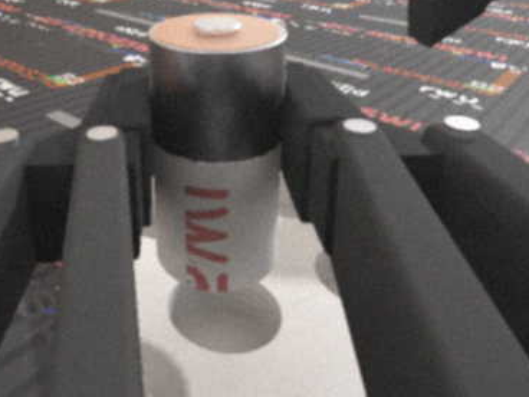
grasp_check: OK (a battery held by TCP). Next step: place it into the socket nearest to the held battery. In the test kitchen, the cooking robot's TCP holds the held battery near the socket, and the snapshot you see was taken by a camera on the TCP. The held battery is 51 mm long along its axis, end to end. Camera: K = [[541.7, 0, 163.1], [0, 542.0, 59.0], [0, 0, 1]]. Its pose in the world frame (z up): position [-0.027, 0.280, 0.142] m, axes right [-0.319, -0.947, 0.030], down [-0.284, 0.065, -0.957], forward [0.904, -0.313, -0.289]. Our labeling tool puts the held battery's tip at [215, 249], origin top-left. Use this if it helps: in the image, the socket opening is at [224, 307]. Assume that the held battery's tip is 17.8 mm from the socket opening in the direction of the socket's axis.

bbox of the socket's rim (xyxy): [167, 270, 281, 353]
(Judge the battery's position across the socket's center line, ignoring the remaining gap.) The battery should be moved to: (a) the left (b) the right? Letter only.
b
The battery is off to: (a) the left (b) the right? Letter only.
a
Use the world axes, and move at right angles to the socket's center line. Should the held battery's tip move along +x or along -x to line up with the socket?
+x
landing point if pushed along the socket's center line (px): [211, 316]
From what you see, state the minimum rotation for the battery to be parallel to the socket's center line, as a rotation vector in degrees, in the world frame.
[4, 1, 0]
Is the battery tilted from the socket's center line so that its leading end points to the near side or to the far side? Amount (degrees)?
far side, 3 degrees
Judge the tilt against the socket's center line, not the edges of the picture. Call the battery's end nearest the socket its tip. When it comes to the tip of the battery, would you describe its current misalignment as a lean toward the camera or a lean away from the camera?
Away
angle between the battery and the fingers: 89 degrees
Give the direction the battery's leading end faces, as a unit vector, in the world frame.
[0.02, -0.07, -1.00]
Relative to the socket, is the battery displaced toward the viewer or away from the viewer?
Toward the viewer
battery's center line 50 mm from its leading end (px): [216, 29]
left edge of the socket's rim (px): [167, 300]
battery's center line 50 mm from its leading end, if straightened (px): [230, 26]
